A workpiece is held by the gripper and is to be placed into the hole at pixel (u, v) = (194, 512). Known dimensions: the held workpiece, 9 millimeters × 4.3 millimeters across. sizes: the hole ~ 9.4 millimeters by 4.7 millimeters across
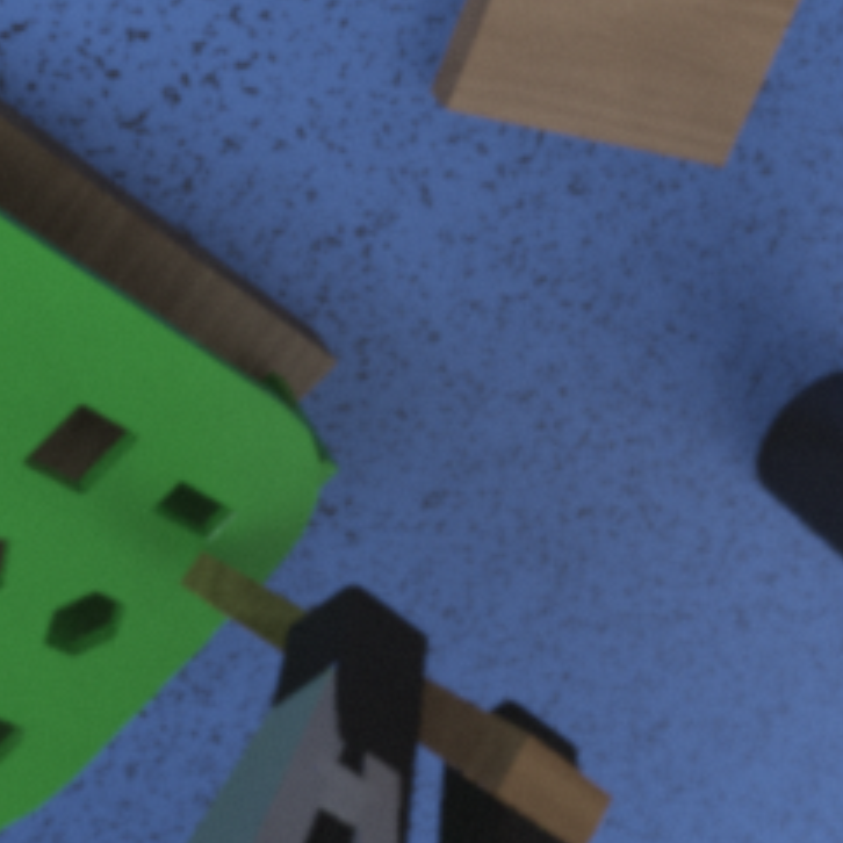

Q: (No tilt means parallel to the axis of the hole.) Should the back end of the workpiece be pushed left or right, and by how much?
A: Left, 11.4°

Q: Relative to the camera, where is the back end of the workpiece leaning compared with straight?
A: Toward the camera

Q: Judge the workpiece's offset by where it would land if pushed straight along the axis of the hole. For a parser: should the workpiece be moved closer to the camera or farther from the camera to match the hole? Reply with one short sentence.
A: It should be moved closer to the camera.
